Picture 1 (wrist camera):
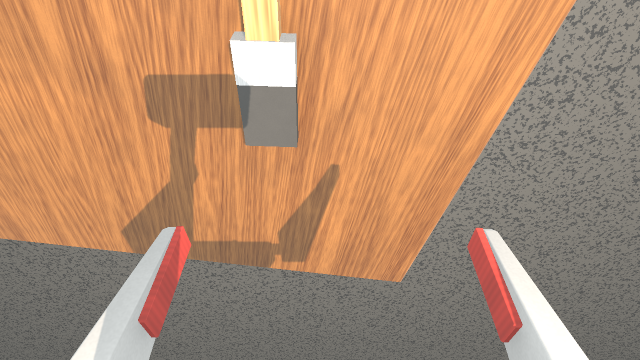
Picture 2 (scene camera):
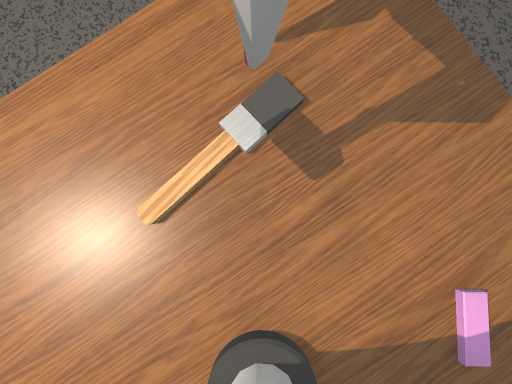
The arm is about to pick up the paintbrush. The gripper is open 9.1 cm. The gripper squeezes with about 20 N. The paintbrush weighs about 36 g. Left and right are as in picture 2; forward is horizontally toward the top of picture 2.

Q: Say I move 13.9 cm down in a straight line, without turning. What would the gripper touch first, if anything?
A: The paintbrush
